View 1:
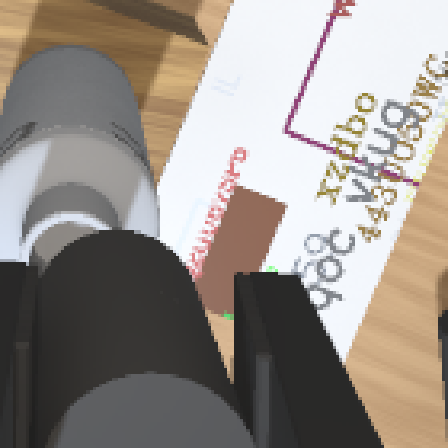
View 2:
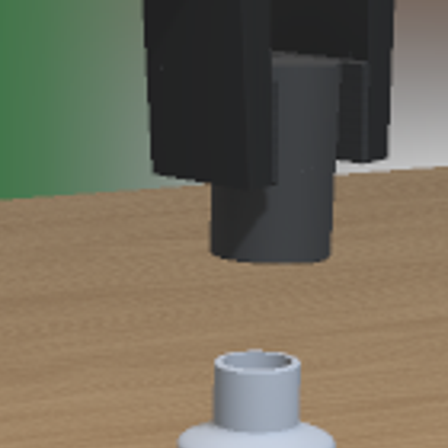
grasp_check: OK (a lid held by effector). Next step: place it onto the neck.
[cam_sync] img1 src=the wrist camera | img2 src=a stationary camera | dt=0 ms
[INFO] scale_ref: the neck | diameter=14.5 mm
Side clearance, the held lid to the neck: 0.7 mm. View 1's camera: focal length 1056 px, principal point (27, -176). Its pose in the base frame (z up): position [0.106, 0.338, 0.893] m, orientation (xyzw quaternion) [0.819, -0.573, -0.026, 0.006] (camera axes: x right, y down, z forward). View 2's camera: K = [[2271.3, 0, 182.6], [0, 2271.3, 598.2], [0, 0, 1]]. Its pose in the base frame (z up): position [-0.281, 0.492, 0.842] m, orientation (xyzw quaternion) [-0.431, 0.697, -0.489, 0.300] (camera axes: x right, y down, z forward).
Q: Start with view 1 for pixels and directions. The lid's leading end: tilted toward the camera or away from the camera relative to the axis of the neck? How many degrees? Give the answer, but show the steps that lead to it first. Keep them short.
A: If it were straight, the lid would be seen about 27° from end-on
It's seen about 27° from end-on
Its back end leans 27 - 27 = 0°
Answer: 0°
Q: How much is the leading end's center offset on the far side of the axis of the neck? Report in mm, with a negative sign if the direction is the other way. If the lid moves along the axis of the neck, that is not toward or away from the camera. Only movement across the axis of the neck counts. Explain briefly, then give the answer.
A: View 1: leading end at (115, 310), neck at (71, 263)
View 2: leading end at (269, 255), neck at (257, 360)
Let g be the gap along the axis, d the offset away from view 1's camera, and s the offset to the right in view 1
s ≈ 5.3 mm
In view 1 it looks 5.2 mm out along the axis: 0.42 g + 0.91 d - 0.04 s = 5.2
In view 2 it looks 17.6 mm out along the axis: 0.97 g - 0.15 d + 0.19 s = 17.6
Solving: g = 16.8 mm, d = -1.8 mm
Answer: -1.8
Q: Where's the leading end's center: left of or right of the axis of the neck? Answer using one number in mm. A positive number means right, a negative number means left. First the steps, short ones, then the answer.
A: Leading end at (115, 310), neck at (71, 263)
Gap along the axis ≈ 16.8 mm
Pushed straight on, it lands at (110, 249)
Its miss has a component of 38.9 px right
Scale that way ≈ 7.3 px/mm
Offset = 38.9 / 7.3 = 5.3 mm
Answer: 5.3
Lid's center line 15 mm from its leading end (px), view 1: (129, 379)
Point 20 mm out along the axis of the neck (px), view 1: (72, 340)
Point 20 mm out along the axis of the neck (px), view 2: (258, 241)
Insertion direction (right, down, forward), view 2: [0.00, 0.94, 0.34]
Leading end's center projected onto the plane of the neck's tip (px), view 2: (268, 353)
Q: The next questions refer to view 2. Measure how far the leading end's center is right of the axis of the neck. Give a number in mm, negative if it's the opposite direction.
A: 1.9
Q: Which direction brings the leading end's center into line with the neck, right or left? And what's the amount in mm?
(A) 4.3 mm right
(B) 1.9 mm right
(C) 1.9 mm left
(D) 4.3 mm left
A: C
